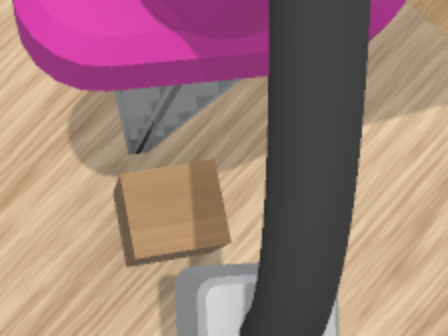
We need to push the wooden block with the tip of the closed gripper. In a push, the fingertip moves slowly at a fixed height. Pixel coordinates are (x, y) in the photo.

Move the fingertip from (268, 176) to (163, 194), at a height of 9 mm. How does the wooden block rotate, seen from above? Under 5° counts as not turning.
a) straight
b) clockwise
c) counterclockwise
c
